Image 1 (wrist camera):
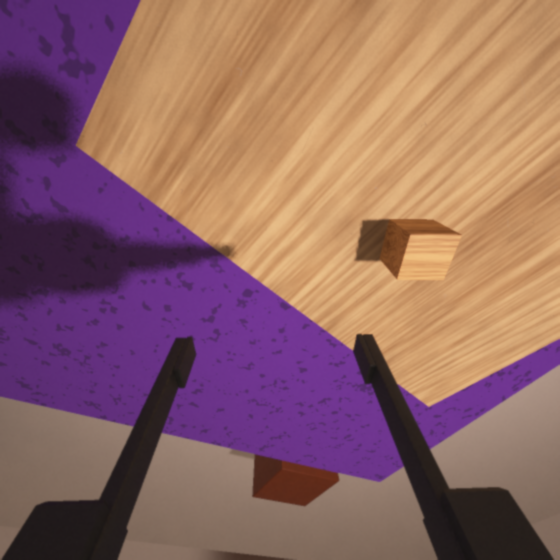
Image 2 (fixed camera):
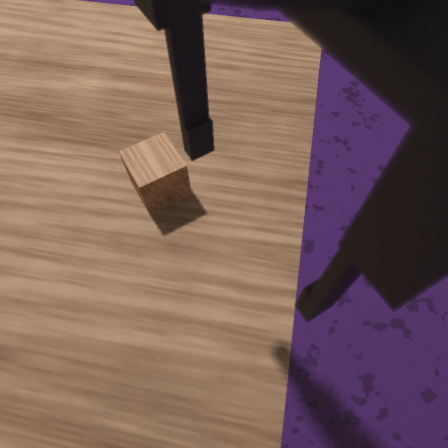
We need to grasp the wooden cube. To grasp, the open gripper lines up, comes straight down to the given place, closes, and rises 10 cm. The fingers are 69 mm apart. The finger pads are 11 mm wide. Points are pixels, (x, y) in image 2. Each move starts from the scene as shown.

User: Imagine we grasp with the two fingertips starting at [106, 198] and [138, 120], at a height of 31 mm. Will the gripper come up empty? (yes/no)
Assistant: yes

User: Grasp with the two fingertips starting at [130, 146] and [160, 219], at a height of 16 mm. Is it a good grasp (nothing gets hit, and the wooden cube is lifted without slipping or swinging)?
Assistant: Yes.

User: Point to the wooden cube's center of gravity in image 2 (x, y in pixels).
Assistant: [156, 173]
